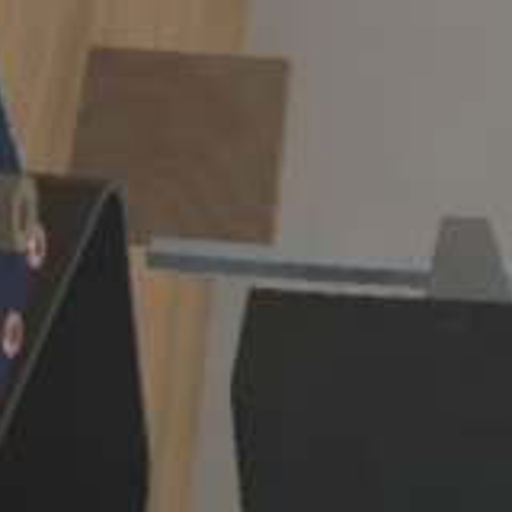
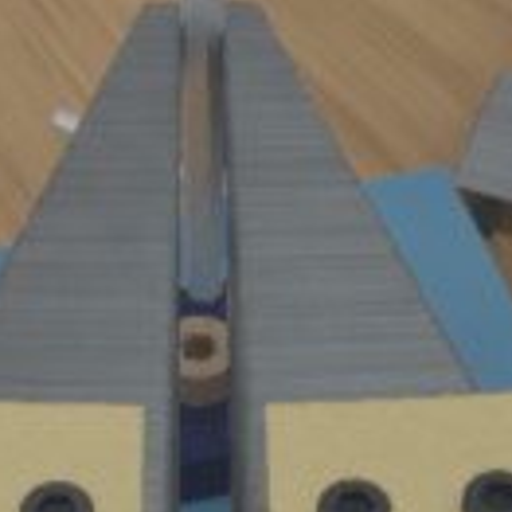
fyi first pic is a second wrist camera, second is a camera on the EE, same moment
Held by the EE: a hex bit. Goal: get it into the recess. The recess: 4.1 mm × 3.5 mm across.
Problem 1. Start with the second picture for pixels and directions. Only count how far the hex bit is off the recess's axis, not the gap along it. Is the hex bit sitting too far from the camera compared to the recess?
No
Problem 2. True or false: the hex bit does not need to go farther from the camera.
False
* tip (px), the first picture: (148, 253)
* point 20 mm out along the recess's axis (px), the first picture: (207, 230)
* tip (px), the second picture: (204, 289)
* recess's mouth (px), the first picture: (25, 213)
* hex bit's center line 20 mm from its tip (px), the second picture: (203, 150)
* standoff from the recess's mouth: 14.4 mm
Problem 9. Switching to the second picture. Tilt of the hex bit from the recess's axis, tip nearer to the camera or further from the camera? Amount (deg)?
0°
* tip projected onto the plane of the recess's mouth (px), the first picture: (16, 240)
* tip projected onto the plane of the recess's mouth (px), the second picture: (205, 373)
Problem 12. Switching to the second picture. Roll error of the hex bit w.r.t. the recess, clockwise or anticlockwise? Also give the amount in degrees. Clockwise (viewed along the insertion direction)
Hard to tell from this view: somewhere between 21° clockwise and 11° anticlockwise. I'd look again from closer, or from another side.
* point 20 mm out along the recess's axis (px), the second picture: (196, 225)
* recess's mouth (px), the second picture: (198, 346)
